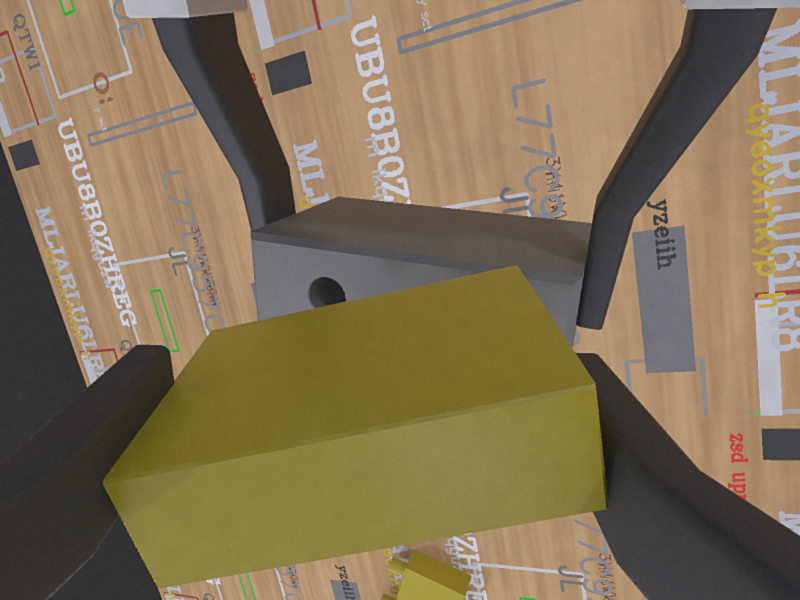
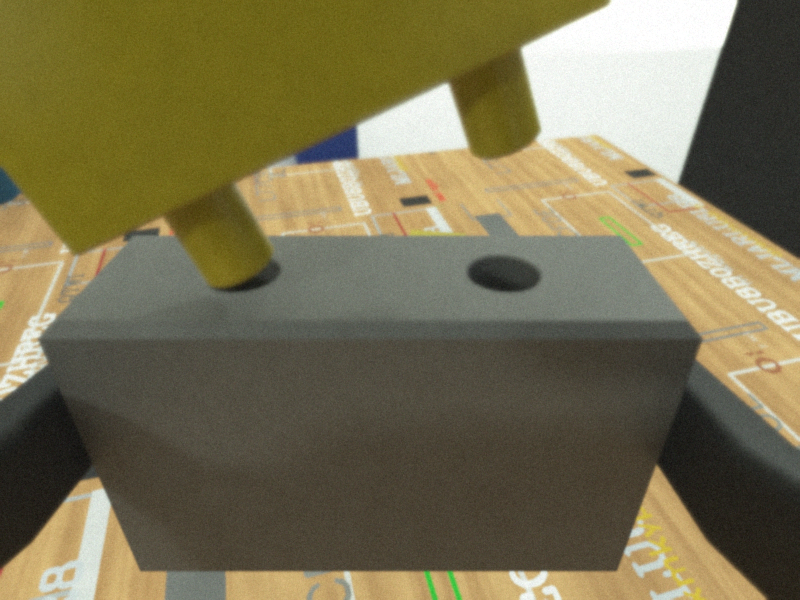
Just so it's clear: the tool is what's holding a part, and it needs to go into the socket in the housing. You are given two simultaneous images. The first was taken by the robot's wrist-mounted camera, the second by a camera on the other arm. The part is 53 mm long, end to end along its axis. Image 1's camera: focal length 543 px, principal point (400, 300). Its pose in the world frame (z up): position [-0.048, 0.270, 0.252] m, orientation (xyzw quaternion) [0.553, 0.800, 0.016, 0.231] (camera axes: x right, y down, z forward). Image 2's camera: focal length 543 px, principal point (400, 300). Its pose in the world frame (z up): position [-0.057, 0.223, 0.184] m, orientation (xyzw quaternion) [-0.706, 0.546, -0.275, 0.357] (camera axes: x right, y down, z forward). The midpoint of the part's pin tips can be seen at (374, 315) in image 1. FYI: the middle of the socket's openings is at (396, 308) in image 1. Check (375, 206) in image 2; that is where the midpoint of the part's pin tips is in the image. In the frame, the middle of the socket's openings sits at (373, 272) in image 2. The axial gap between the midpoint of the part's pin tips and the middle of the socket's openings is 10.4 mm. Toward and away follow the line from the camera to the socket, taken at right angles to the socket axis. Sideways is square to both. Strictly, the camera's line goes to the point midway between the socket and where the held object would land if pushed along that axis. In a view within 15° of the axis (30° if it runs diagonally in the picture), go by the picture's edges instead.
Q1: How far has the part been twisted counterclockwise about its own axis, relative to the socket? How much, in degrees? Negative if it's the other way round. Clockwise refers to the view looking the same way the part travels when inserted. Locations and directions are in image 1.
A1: 14
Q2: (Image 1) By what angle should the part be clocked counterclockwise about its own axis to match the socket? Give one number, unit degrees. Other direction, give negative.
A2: -14
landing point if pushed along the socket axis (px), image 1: (393, 298)
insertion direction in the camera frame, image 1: [0.36, -0.35, 0.87]
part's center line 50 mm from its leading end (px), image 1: (359, 479)
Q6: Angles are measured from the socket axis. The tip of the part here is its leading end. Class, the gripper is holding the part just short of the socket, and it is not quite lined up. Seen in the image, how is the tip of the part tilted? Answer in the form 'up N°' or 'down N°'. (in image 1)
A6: up 16°
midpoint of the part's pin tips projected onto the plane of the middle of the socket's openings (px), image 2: (377, 281)
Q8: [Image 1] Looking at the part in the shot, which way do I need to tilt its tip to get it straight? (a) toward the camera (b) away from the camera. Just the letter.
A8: a
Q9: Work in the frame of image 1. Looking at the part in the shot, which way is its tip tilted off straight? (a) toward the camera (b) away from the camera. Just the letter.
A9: b
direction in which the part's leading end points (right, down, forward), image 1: [-0.01, -0.37, 0.93]
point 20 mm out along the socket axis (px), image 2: (368, 120)
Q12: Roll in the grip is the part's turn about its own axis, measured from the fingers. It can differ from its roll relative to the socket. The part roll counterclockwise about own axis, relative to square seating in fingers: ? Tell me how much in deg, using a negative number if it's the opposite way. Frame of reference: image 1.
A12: 14
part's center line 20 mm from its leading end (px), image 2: (299, 35)
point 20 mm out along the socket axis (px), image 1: (358, 346)
